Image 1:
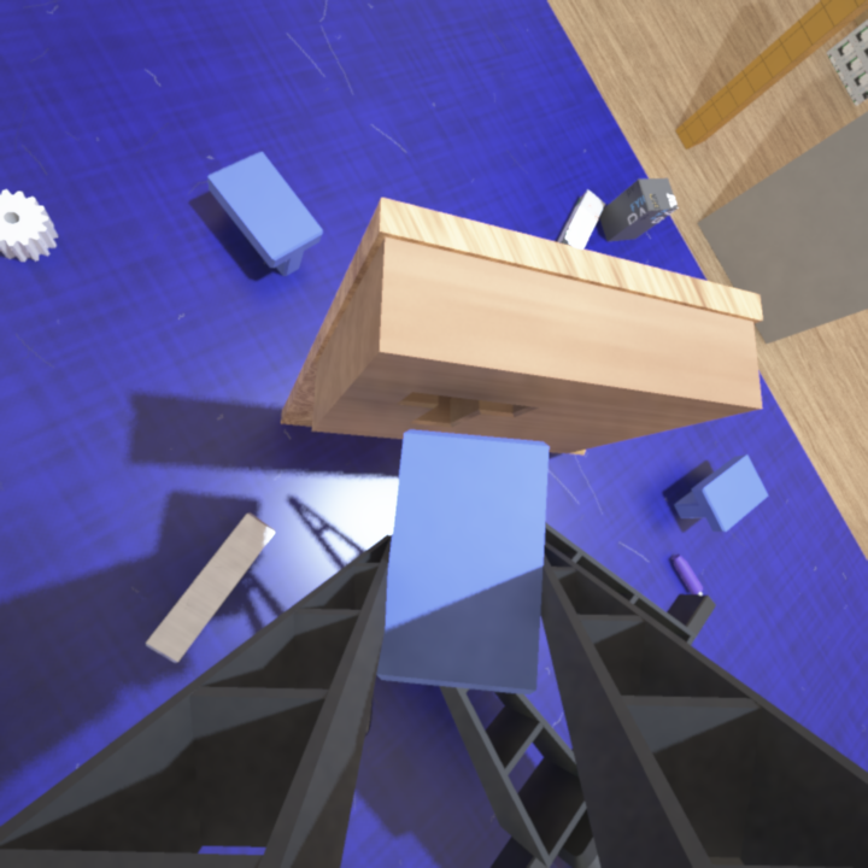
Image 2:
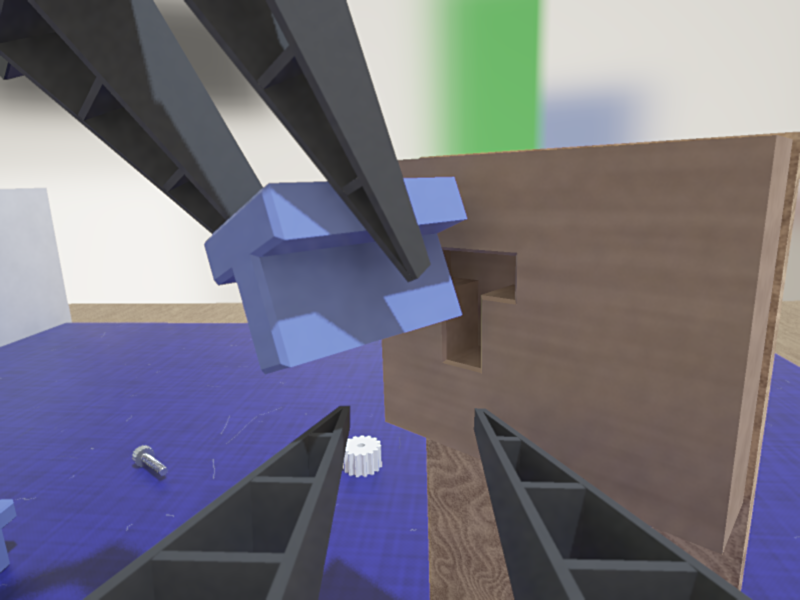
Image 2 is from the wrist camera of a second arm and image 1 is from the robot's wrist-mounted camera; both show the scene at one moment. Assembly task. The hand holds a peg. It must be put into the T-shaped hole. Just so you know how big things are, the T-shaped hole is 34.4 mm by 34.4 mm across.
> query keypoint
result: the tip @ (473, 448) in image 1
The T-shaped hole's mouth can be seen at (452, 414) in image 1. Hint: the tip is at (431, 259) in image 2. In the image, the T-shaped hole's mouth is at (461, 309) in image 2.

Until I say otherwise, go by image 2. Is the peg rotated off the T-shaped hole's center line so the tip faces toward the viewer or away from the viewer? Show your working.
Tip at (431, 259)
50 mm back along its center line: (265, 290)
If it were straight, that would be at (276, 293)
The difference has a component of 10.2 px away from the viewer
At about 2.74 px/mm, that's 10.2 / 2.74 = 3.7 mm
Its tail end leans asin(3.7 / 50) = 4° that way, so its tip points toward the viewer
Answer: toward

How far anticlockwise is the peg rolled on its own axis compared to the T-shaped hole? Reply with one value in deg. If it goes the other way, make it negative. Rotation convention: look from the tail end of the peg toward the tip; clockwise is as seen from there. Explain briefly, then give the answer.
Across its tip, its midline runs from (415, 206) to (448, 314)
Matched to the T-shaped hole, that would run from (430, 202) to (432, 314)
So it's rolled about 22° anticlockwise
Answer: 22

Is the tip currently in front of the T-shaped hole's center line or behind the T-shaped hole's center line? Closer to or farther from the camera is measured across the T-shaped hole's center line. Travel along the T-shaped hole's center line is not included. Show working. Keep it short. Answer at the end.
Image 2: tip at (431, 259), T-shaped hole at (461, 309)
Image 1: tip at (473, 448), T-shaped hole at (452, 414)
Let g be the gap along the axis, d the offset away from image 2's camera, and s the offset downward in image 2
s ≈ -15.8 mm
In image 2 it looks 2.9 mm out along the axis: 0.61 g + 0.79 d + 0.07 s = 2.9
In image 1 it looks 8.8 mm out along the axis: 0.97 g - 0.01 d + 0.22 s = 8.8
Solving: g = 12.6 mm, d = -4.7 mm
Answer: in front
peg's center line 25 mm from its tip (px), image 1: (465, 547)
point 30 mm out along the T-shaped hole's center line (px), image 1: (450, 518)
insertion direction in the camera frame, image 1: [0.02, -0.98, 0.21]
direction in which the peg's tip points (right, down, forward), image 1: [0.09, -0.97, 0.24]
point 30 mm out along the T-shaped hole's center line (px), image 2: (392, 334)
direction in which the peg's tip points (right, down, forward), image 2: [0.73, -0.18, 0.67]
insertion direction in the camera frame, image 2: [0.67, -0.19, 0.72]
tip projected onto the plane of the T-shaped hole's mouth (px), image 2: (459, 253)
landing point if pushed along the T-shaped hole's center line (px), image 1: (474, 401)
